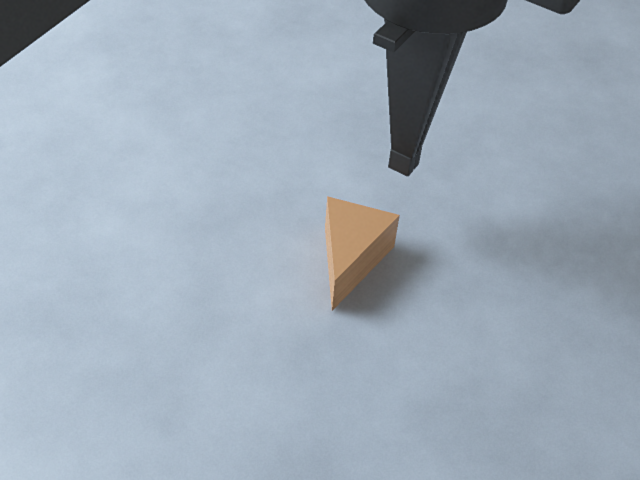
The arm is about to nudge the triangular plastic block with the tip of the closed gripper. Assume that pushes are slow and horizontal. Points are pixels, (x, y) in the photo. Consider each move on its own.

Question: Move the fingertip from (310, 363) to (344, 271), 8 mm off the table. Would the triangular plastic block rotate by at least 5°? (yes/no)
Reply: no

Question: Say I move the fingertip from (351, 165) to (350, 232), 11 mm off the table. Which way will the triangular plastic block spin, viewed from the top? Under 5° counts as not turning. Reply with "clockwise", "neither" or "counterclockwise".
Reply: neither

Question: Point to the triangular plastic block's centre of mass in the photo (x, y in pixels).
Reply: (352, 245)

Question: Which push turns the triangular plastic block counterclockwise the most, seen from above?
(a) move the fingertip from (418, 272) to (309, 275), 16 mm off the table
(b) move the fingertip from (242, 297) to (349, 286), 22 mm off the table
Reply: (b)

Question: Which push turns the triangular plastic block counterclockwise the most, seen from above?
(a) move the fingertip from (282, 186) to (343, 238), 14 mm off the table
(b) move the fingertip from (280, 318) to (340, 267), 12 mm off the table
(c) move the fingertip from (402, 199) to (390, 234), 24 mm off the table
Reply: (b)
